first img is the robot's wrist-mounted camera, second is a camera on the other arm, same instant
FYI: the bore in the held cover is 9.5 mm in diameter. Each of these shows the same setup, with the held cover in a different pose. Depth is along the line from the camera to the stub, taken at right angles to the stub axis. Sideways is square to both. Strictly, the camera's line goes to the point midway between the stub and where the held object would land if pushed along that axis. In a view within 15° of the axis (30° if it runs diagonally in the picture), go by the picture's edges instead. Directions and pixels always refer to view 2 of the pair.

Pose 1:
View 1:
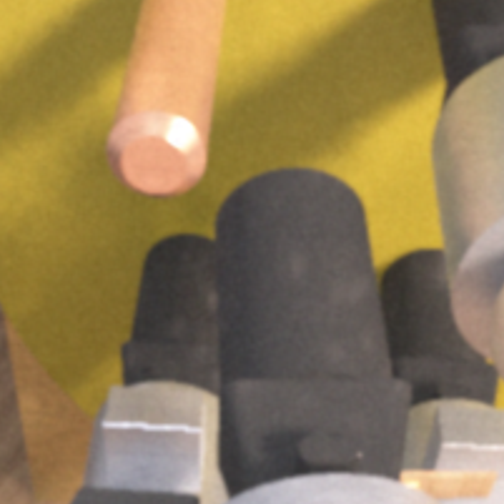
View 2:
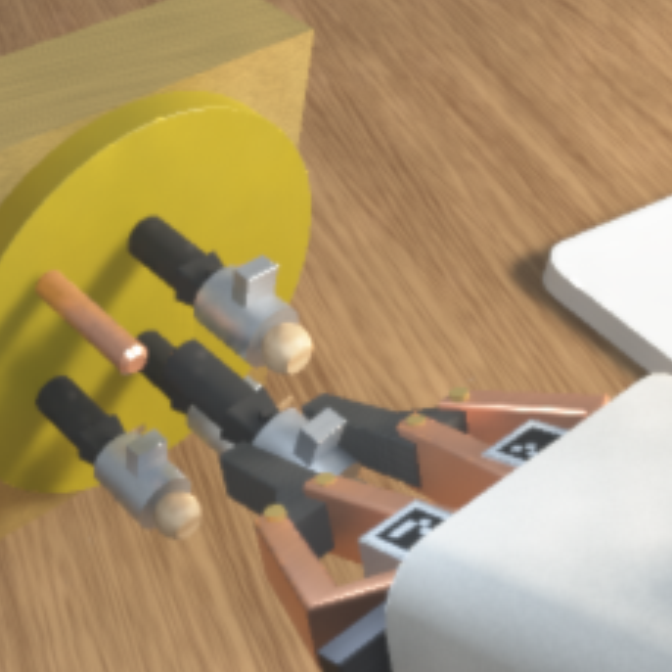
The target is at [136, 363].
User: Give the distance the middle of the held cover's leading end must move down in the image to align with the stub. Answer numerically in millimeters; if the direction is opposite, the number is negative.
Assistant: 8.2
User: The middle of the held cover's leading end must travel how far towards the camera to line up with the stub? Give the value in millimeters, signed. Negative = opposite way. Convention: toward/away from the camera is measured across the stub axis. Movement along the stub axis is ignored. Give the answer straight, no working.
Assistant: 10.0
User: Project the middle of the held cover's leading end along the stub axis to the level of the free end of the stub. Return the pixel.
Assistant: [173, 354]
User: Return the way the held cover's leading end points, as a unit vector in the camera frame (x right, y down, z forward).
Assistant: [-0.69, -0.62, 0.36]

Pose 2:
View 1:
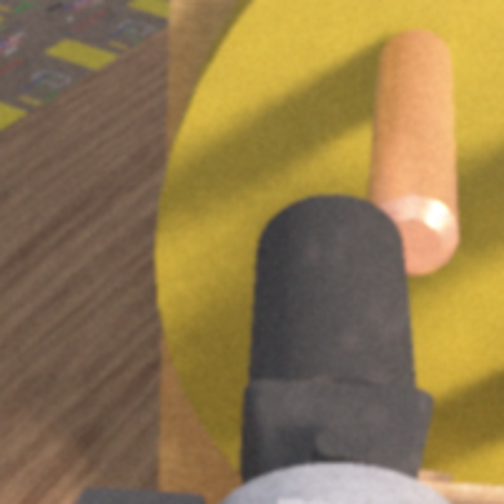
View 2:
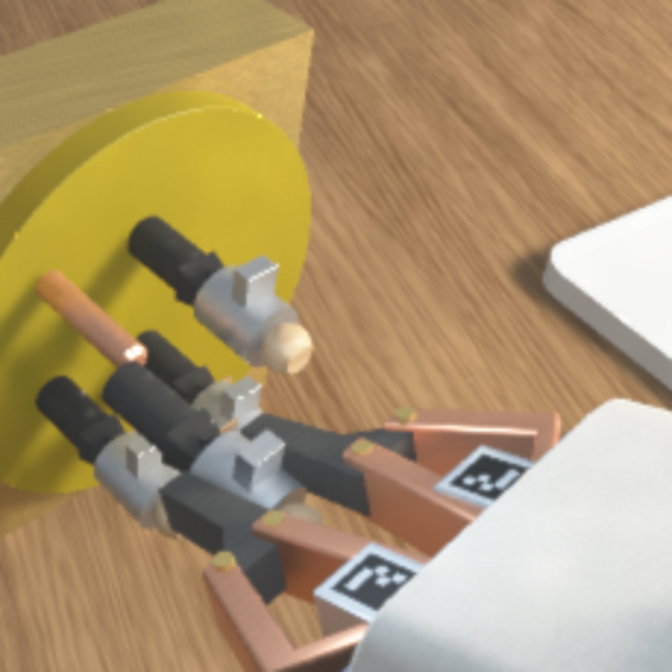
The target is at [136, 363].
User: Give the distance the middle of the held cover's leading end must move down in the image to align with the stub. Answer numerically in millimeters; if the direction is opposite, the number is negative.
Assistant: -6.2
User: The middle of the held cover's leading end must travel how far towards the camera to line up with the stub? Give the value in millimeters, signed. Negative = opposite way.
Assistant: -4.0
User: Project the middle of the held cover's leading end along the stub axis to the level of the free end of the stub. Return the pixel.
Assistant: [113, 375]
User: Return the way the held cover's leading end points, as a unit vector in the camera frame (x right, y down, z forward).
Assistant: [-0.69, -0.60, 0.40]

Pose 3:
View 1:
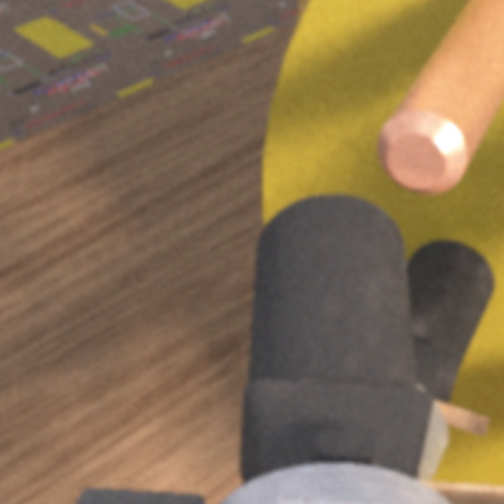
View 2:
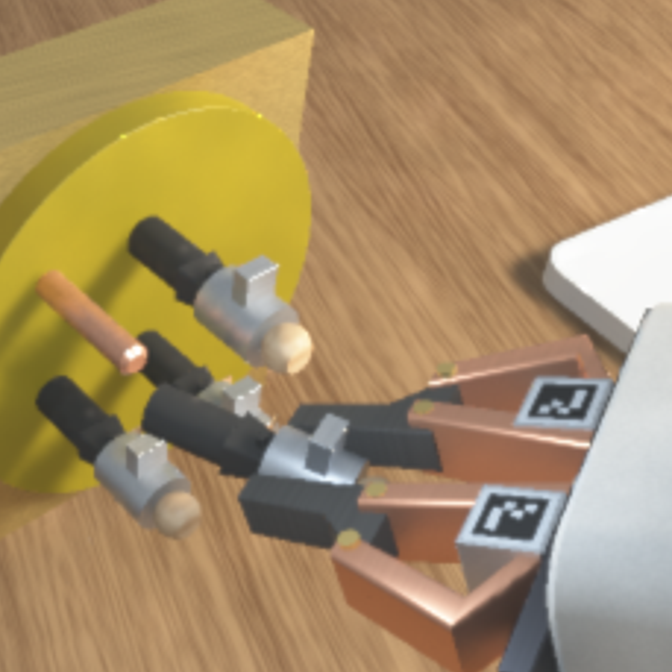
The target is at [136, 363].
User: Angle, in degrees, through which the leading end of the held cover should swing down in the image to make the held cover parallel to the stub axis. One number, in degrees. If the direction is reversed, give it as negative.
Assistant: -18
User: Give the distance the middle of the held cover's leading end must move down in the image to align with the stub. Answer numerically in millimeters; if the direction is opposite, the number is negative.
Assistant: -5.4
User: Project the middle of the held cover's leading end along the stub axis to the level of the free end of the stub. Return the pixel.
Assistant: [124, 380]
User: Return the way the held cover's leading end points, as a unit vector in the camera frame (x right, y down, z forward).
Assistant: [-0.87, -0.40, 0.29]
